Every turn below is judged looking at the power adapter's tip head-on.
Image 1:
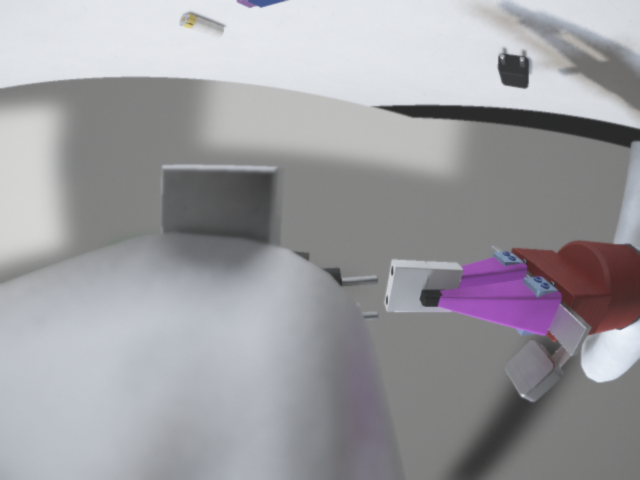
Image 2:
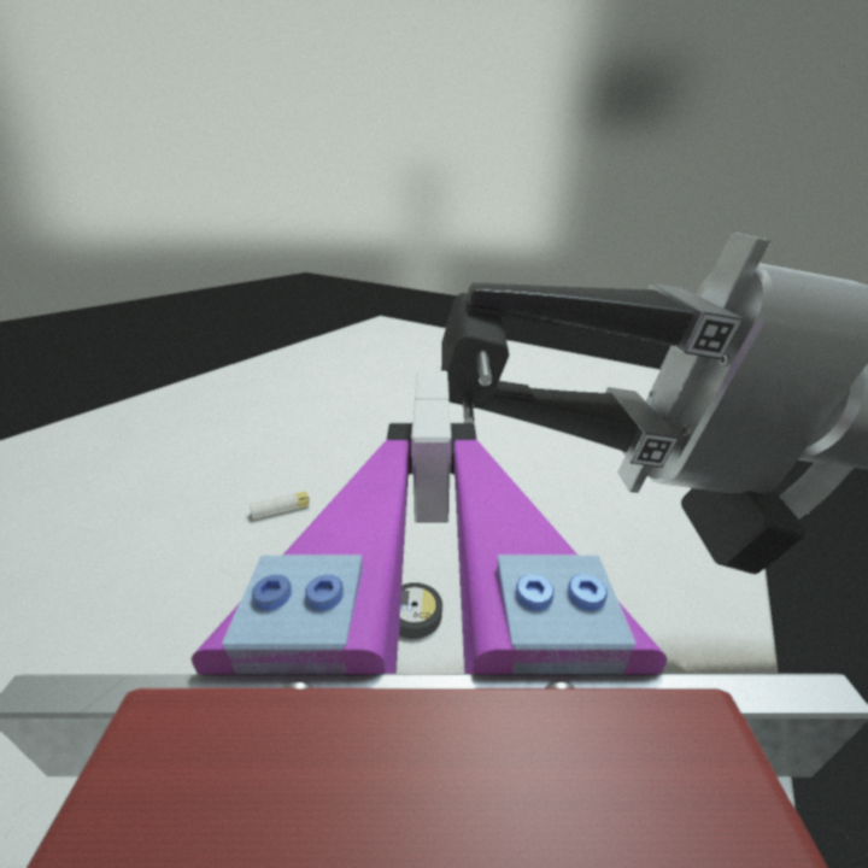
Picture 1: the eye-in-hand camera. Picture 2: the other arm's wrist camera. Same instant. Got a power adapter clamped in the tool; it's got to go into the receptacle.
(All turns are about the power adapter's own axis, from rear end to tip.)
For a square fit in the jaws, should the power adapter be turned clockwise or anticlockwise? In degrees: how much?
5 degrees anticlockwise
